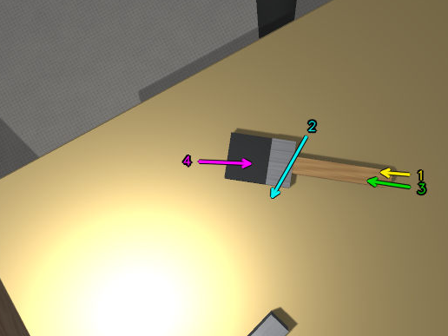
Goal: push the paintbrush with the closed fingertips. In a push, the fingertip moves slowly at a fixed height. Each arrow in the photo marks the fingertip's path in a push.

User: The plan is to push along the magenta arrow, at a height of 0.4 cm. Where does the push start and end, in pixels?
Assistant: From (199, 161) to (250, 163)

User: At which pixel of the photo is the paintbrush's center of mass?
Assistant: (291, 165)

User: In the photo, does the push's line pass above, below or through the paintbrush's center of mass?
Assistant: Through it

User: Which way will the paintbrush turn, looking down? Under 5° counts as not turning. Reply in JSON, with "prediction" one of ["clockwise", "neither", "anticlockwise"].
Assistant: {"prediction": "neither"}
